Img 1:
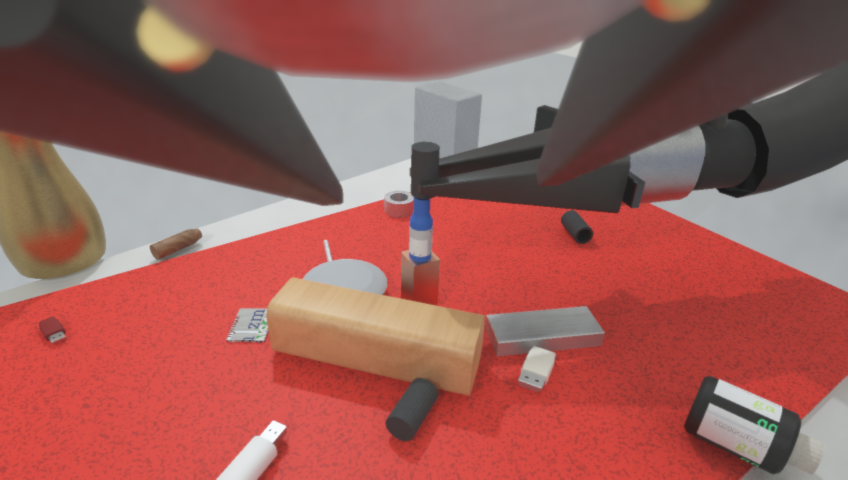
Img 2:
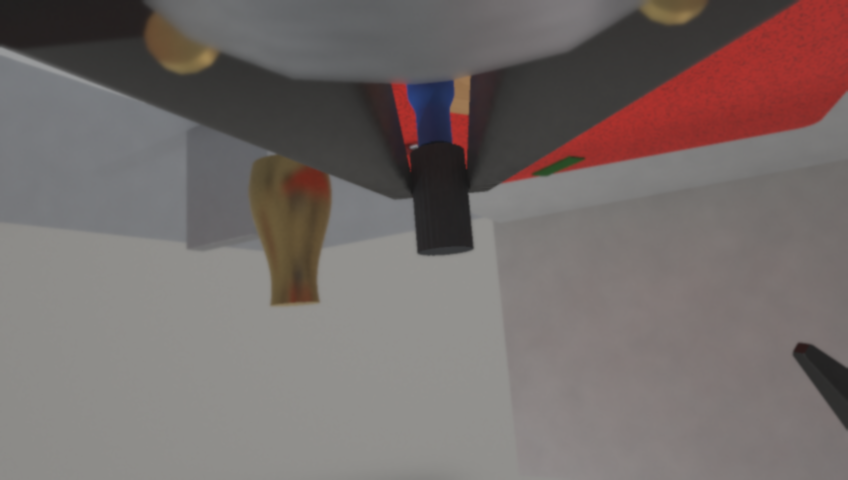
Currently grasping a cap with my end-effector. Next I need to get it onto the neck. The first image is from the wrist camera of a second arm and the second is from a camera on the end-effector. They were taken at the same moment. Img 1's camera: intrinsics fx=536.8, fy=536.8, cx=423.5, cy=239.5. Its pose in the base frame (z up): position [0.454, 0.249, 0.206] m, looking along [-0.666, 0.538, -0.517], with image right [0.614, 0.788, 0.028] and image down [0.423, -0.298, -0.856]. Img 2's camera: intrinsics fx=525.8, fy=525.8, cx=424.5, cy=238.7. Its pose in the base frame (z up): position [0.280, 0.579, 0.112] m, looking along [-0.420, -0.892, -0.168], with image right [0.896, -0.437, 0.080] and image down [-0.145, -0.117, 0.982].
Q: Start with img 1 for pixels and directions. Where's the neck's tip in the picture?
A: (422, 196)
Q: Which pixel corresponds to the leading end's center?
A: (424, 193)
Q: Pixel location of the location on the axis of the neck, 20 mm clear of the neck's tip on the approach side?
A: (423, 166)
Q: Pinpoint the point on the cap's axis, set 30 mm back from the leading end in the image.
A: (425, 147)
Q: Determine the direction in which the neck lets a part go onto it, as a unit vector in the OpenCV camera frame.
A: [-0.03, 0.86, 0.52]
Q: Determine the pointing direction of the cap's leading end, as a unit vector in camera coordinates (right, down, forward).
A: [-0.03, 0.86, 0.52]
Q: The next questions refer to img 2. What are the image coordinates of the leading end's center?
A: (436, 152)
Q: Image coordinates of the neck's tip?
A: (435, 147)
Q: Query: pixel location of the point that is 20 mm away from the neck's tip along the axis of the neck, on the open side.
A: (441, 210)
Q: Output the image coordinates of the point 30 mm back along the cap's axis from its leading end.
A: (445, 249)
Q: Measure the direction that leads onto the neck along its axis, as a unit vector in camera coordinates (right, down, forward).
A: [-0.08, -0.98, 0.17]
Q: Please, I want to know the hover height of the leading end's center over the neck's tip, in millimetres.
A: 2.1 mm
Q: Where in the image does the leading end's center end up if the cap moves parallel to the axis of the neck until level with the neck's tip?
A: (436, 146)
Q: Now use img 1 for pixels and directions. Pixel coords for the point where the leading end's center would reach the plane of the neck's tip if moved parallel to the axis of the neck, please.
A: (424, 196)
